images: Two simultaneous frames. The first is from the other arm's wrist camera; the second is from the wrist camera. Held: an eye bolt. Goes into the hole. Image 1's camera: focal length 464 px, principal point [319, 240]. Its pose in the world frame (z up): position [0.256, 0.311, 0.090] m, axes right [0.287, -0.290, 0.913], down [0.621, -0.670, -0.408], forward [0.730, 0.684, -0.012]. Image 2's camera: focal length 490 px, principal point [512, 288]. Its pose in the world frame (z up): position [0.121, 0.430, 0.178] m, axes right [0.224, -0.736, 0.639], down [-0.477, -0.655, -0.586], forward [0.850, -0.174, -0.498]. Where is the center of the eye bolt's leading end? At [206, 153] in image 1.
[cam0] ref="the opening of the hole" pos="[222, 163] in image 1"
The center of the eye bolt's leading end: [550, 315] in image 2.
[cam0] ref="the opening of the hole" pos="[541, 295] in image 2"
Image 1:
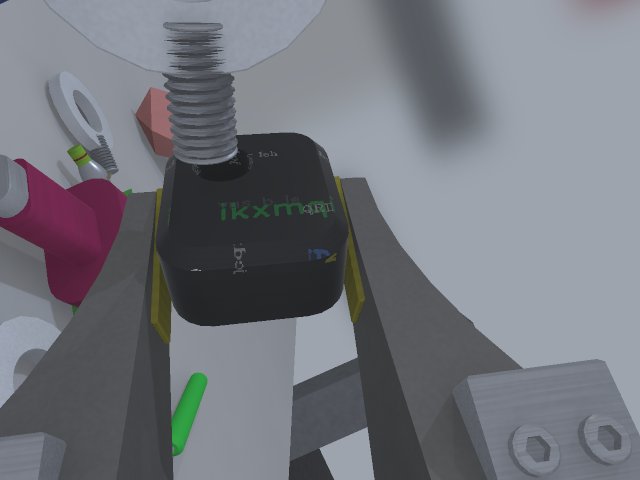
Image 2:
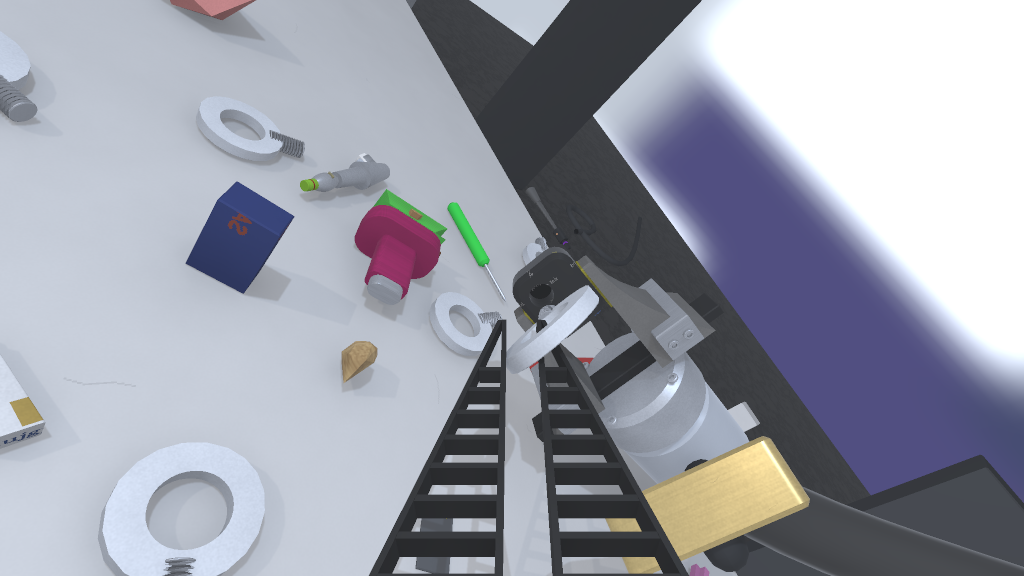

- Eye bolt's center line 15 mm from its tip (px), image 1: [196, 50]
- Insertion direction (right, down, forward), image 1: [-0.03, 0.72, 0.69]
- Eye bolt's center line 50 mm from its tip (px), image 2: [549, 338]
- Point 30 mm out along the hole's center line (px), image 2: [546, 317]
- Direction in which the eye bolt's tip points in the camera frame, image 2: [0.09, -0.09, 0.99]
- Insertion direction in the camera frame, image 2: [0.00, -0.26, 0.97]
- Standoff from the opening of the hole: 7.2 mm
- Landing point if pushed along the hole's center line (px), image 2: [549, 310]
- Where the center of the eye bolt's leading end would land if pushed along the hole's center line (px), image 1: [212, 189]

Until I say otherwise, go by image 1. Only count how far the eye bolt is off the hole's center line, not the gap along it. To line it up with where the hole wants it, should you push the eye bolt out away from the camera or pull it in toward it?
Push out

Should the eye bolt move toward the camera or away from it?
away

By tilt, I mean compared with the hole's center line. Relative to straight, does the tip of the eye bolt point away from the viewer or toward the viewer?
toward

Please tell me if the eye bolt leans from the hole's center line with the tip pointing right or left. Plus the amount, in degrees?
Left, 3°
